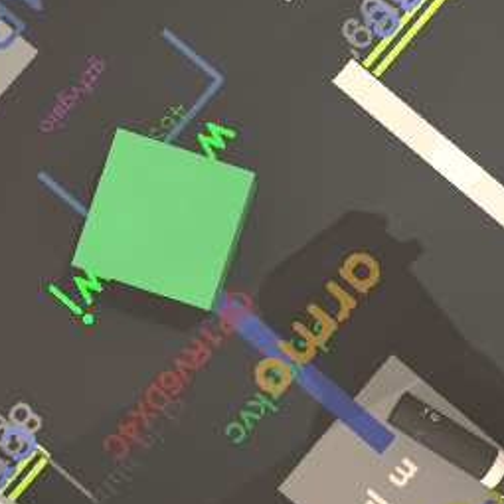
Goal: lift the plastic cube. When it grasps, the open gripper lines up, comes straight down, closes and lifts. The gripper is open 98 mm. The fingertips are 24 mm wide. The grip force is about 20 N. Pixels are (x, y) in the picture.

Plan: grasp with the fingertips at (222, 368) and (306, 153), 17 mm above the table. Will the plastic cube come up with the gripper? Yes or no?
No
